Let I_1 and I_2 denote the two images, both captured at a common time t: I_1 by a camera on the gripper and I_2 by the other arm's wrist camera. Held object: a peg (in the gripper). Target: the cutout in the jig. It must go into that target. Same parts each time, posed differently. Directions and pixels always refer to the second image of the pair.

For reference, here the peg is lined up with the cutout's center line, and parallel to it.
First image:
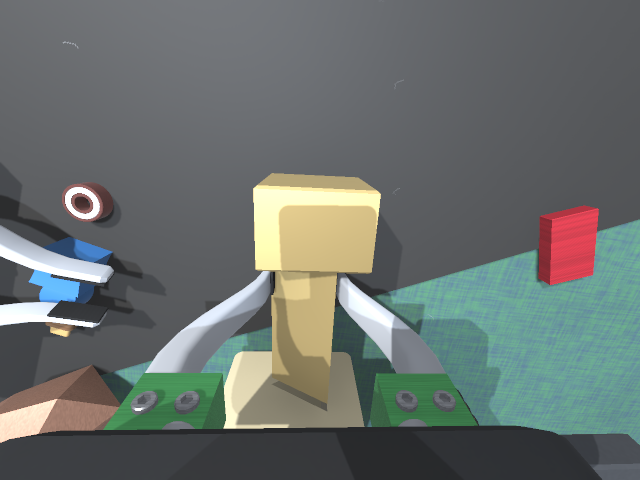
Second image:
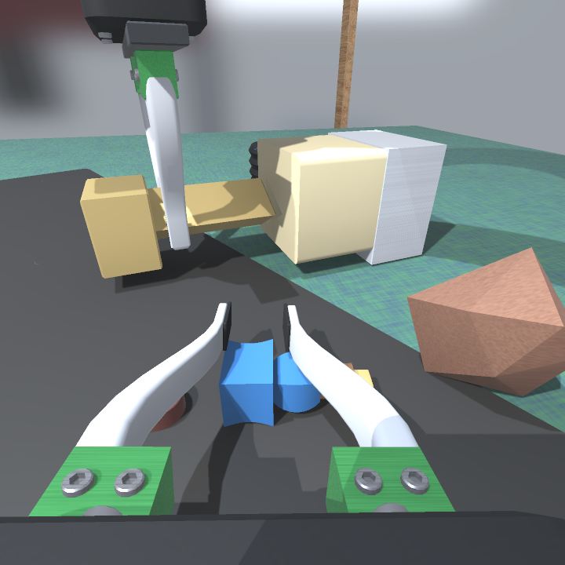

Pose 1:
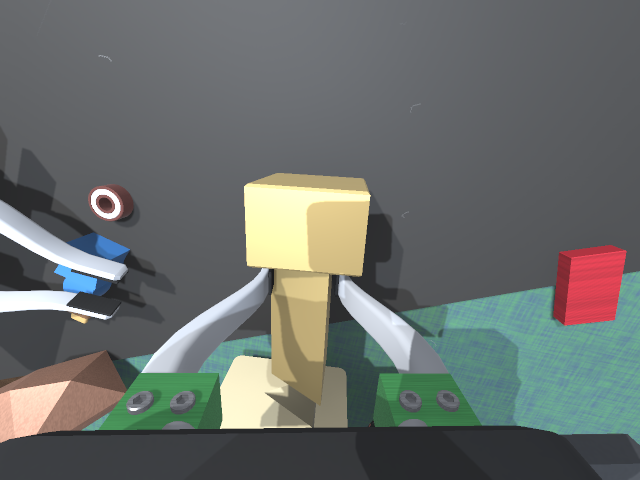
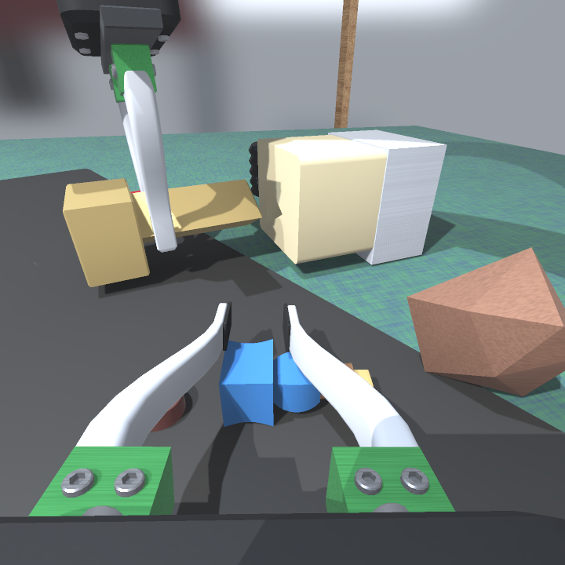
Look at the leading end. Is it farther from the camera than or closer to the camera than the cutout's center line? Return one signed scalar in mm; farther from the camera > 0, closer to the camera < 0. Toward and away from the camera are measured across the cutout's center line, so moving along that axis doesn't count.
3
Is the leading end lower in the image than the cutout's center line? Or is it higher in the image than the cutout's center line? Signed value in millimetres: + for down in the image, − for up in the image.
0
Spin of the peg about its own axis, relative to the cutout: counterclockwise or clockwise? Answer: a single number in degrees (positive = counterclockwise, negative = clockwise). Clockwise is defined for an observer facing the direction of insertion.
-2.3

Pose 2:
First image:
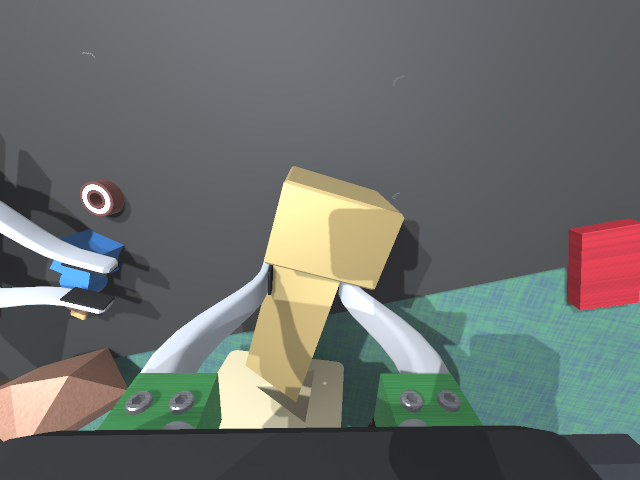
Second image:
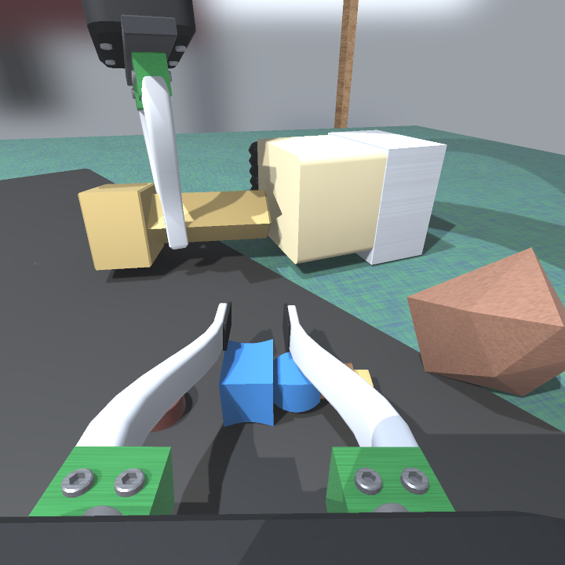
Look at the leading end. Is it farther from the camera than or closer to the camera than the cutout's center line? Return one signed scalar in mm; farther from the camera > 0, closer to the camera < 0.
-6
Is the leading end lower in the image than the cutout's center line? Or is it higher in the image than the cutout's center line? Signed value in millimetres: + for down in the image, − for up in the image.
7
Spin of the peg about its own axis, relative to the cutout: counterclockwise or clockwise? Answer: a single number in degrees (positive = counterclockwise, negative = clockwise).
8.9

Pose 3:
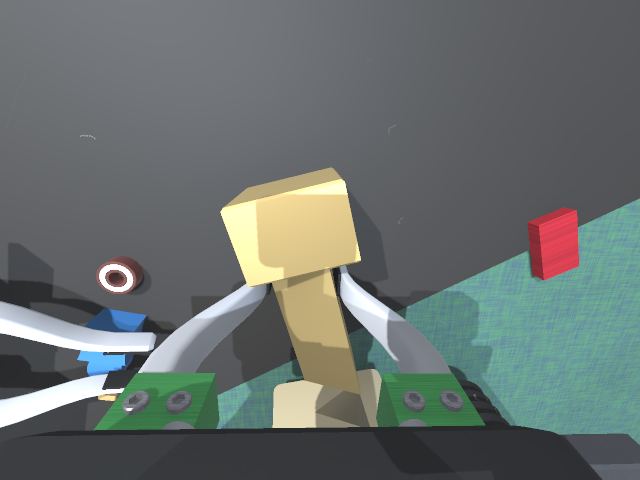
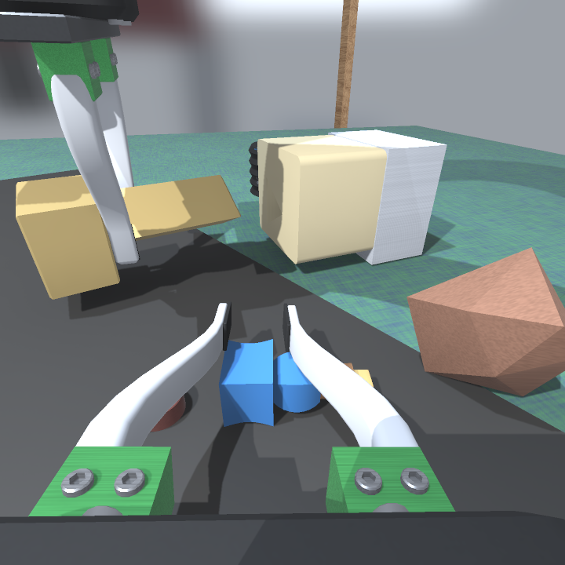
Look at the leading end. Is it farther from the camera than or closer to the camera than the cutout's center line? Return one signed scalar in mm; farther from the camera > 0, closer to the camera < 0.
-5
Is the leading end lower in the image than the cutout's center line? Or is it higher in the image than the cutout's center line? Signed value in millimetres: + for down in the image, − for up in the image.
-3
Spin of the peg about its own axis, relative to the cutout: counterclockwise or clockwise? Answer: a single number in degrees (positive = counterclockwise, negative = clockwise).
-5.2

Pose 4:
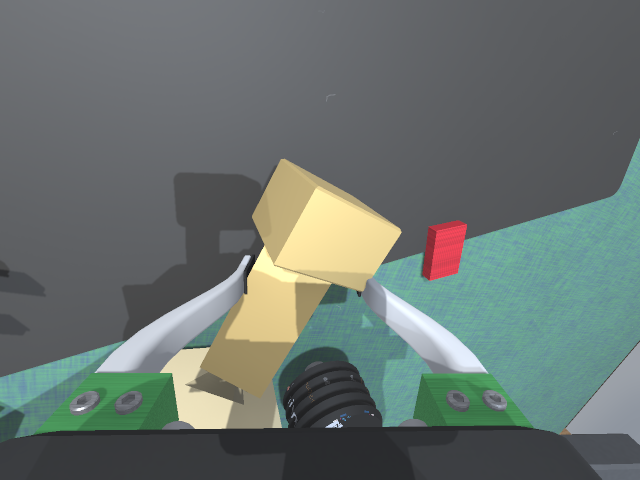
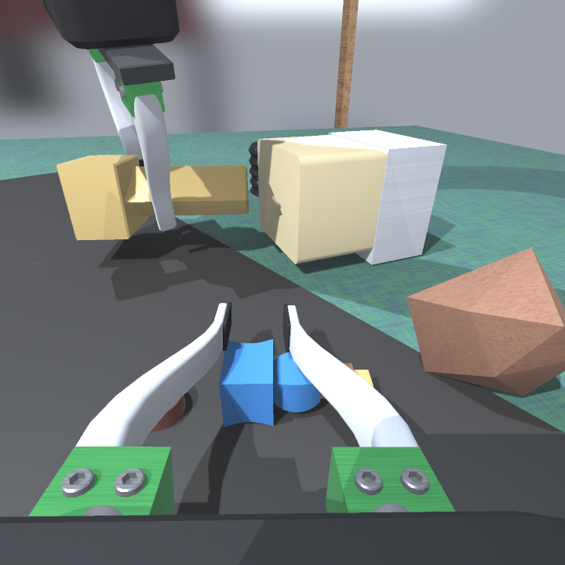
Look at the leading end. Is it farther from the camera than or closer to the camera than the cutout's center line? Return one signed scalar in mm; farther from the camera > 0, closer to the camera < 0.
2
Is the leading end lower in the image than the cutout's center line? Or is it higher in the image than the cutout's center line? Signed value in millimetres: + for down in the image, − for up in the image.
-9
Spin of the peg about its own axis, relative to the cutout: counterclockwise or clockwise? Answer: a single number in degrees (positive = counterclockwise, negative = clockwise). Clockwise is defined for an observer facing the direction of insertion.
4.2
